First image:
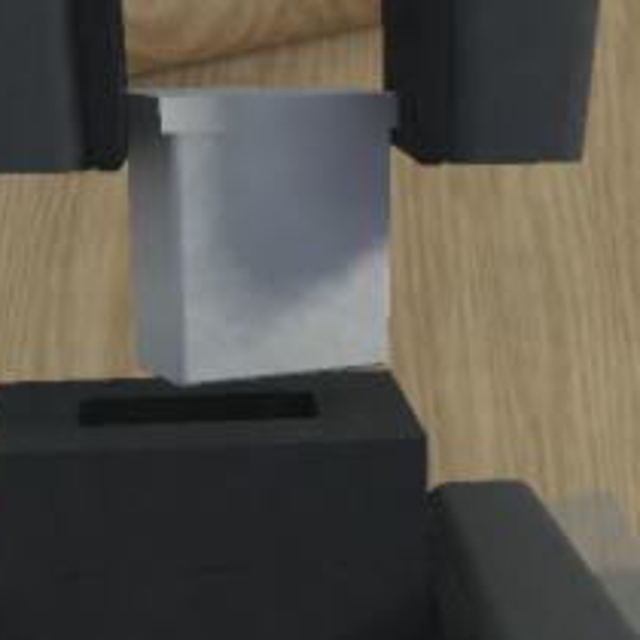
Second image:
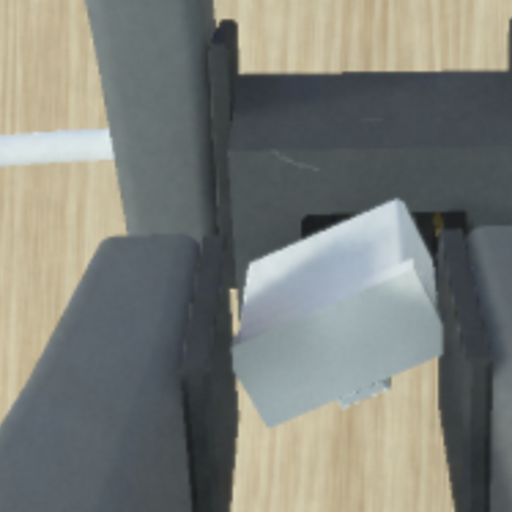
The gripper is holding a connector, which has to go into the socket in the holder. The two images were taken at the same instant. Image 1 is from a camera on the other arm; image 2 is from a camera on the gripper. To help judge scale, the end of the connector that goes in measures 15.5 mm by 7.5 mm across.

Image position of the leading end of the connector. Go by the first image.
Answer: [262, 366]
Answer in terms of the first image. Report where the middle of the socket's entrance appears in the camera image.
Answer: [197, 408]
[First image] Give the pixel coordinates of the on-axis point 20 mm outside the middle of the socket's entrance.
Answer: [181, 92]
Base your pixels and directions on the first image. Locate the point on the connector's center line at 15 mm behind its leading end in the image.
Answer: [259, 130]
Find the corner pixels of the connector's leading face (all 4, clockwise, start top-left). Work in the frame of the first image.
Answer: [131, 366], [336, 346], [391, 366], [178, 388]
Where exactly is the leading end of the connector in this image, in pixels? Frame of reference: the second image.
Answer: [341, 264]
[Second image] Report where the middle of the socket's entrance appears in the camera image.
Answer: [388, 252]
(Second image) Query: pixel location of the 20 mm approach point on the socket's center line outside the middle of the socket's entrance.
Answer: [399, 349]
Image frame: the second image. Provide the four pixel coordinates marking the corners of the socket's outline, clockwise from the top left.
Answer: [300, 214], [473, 210], [472, 288], [303, 293]
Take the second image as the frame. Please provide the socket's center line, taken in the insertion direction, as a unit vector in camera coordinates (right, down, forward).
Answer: [-0.11, -0.46, 0.88]
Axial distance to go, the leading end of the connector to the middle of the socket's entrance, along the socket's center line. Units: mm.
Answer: 3 mm
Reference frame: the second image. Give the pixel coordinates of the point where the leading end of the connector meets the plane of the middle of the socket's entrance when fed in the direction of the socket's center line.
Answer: [340, 253]
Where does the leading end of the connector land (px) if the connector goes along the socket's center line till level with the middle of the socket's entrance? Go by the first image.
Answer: [263, 406]
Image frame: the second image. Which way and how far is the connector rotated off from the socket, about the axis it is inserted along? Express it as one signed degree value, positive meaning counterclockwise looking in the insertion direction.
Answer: +24°
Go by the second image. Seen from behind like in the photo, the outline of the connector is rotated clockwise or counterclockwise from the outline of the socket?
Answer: counterclockwise
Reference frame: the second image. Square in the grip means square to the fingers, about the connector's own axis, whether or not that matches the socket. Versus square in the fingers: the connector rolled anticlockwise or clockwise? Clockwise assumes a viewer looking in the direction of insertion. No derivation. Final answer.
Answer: anticlockwise
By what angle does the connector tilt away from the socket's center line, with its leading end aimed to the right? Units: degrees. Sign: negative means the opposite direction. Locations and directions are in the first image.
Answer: -2
